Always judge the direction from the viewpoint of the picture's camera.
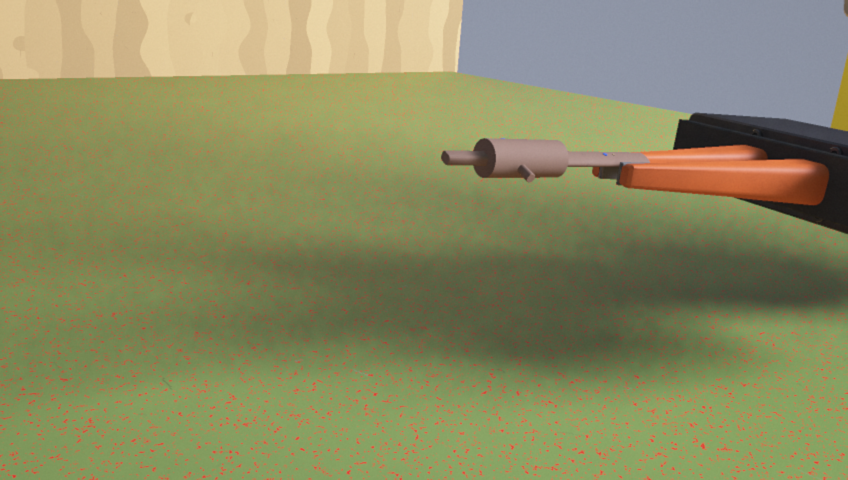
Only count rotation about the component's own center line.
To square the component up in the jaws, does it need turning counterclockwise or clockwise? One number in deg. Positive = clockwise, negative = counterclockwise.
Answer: -19
